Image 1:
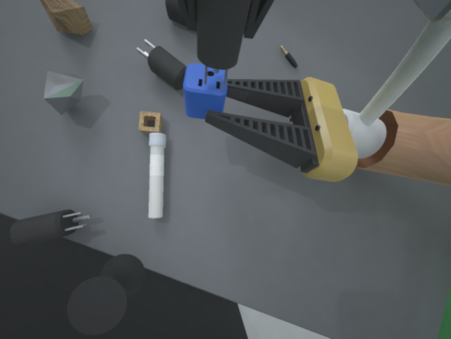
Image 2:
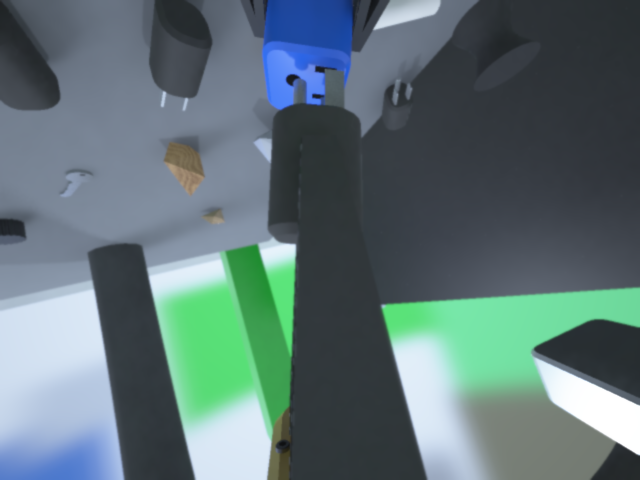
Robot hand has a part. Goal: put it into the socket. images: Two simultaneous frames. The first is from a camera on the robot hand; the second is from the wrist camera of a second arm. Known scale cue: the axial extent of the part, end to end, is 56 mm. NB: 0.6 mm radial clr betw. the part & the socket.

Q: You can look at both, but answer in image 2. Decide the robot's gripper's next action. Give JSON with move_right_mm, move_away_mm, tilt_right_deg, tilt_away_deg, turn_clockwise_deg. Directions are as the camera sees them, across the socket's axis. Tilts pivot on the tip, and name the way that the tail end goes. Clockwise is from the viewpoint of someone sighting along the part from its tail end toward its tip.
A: {"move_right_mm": -2.7, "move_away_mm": 3.8, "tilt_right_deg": -2, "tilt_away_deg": 0, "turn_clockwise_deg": 0}
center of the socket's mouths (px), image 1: (209, 79)
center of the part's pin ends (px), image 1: (215, 77)
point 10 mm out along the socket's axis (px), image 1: (210, 65)
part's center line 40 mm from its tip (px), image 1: (222, 8)
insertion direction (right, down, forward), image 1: [-0.14, 0.43, 0.89]
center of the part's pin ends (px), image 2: (317, 84)
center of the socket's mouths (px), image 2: (309, 82)
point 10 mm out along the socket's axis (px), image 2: (308, 106)
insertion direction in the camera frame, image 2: [0.05, -0.98, 0.18]
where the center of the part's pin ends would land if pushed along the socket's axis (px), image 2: (317, 75)
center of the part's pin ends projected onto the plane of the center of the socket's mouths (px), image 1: (214, 82)
